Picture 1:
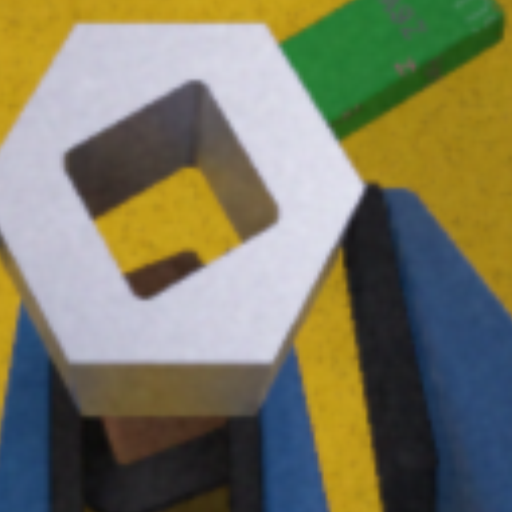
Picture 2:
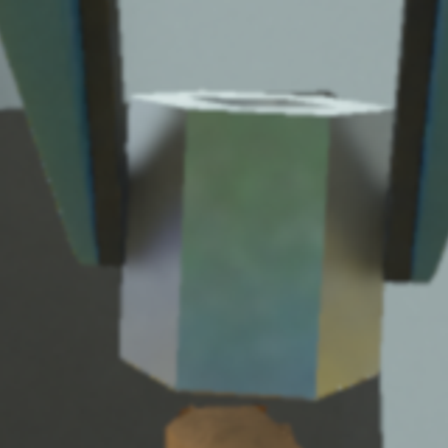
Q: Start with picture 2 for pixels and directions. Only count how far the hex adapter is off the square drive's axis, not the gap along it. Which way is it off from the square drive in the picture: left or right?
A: Right
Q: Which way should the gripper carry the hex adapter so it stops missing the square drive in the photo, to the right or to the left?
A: It should carry it to the left.
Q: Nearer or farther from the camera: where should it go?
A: nearer
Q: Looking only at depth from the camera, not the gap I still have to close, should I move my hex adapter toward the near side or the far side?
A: Toward the near side.
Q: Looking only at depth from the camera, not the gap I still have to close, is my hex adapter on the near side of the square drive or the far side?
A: It's on the far side.
